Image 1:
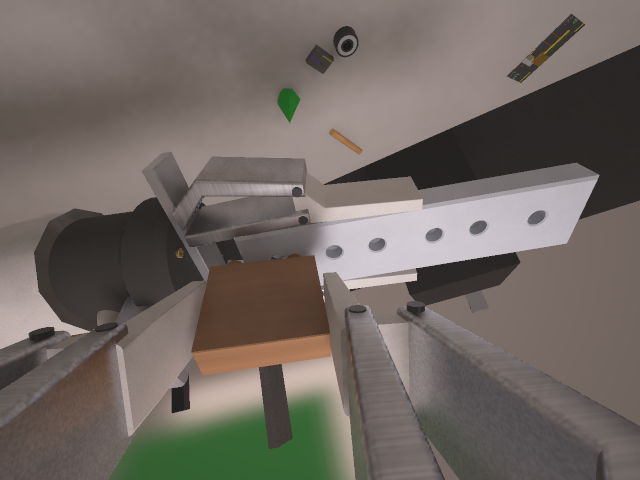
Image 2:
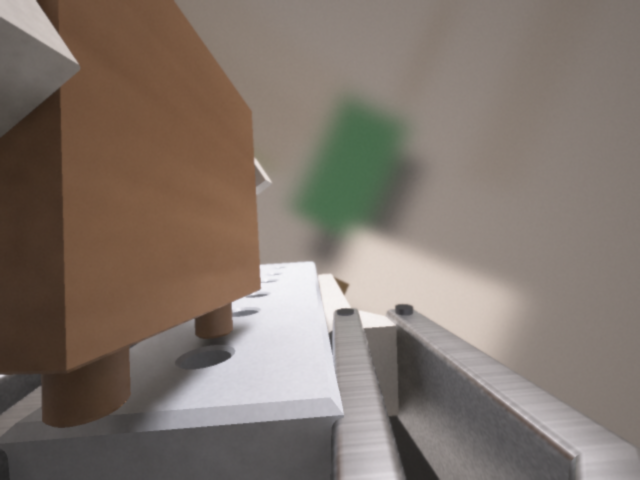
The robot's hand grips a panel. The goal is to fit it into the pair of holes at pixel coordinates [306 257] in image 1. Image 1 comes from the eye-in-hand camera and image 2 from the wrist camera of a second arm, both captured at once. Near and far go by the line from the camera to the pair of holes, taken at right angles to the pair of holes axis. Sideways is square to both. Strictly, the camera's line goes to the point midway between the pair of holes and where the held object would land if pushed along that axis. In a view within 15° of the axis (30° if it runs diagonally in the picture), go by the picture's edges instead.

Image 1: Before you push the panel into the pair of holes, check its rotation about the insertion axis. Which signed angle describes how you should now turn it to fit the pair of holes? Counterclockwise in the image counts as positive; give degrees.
+8°
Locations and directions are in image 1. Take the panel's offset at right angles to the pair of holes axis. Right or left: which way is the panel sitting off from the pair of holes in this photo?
left
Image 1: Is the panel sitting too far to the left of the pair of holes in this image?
Yes
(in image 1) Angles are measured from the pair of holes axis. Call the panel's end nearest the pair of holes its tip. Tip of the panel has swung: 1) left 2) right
1
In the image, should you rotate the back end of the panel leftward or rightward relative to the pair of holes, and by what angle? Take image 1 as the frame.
Leftward, 4°
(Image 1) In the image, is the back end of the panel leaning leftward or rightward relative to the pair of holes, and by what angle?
Rightward, 4°
